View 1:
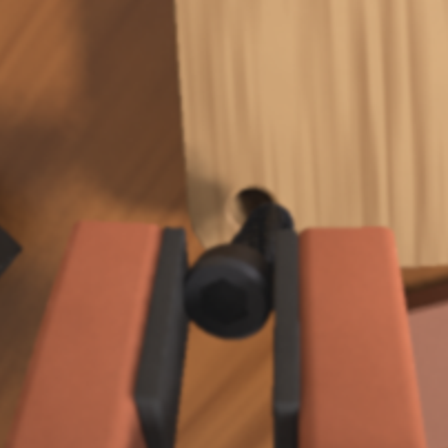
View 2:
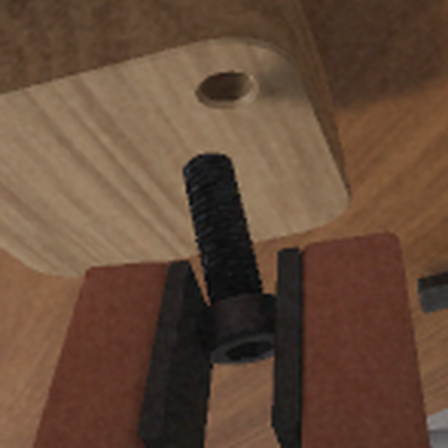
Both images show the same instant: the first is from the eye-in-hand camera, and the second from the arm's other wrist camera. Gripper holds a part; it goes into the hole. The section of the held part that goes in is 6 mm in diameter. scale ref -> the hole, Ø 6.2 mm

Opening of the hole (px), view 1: (252, 210)
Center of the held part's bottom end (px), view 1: (272, 223)
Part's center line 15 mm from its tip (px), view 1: (243, 270)
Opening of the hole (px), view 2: (227, 91)
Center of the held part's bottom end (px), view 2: (207, 166)
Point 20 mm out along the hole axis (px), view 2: (245, 242)
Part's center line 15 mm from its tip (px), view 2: (233, 282)
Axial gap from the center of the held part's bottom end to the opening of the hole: 9.0 mm
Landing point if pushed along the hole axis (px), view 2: (201, 103)
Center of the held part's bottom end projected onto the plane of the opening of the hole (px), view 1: (278, 202)

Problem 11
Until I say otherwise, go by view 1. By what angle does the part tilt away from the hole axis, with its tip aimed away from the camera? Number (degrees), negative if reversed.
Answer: -4

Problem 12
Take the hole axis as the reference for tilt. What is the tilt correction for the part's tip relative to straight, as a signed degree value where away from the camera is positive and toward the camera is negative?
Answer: +4°

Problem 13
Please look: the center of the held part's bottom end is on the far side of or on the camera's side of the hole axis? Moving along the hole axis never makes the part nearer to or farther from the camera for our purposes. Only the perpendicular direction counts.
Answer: Camera's side

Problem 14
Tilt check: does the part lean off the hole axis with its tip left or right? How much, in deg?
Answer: 5 degrees right

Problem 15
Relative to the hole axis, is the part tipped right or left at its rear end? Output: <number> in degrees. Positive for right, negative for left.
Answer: -5

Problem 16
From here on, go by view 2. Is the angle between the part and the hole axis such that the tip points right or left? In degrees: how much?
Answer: 6 degrees left
